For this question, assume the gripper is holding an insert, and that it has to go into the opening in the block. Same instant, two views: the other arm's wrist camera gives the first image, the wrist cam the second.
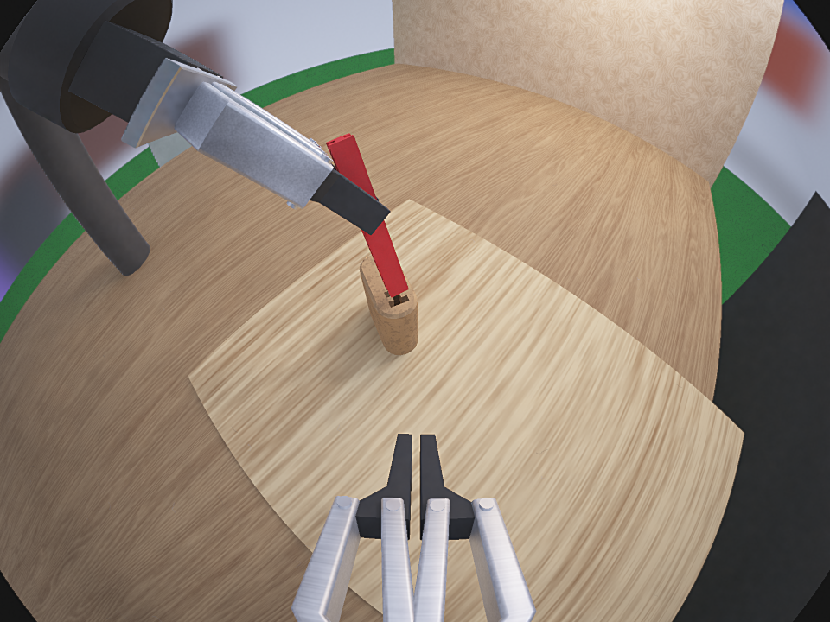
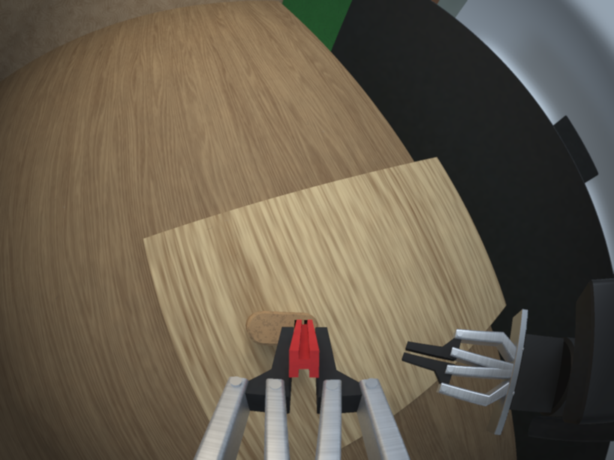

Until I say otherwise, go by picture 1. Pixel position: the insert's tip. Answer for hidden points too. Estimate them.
(396, 288)

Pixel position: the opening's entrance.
(396, 296)

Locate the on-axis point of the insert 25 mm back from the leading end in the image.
(382, 252)

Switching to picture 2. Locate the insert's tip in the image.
(304, 326)

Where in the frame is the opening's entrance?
(301, 327)

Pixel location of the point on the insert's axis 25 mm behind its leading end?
(304, 333)

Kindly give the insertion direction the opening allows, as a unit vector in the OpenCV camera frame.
[-0.24, 0.35, 0.90]

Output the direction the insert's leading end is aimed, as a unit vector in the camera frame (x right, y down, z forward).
[0.01, 0.24, 0.97]

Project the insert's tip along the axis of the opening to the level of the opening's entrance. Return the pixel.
(301, 326)

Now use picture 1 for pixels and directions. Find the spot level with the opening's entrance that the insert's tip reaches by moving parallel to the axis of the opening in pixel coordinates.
(397, 296)

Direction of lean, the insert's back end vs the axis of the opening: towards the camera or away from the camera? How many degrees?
12 degrees away

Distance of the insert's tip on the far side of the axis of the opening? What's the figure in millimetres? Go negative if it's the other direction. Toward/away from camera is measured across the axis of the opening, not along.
0.2

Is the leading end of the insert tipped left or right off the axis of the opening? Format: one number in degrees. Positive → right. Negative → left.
12

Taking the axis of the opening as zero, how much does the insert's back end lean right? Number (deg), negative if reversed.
-12

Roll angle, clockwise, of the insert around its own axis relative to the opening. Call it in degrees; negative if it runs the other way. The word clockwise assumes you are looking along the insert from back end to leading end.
-1

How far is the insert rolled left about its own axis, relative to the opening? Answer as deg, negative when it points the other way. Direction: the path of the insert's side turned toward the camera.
-1
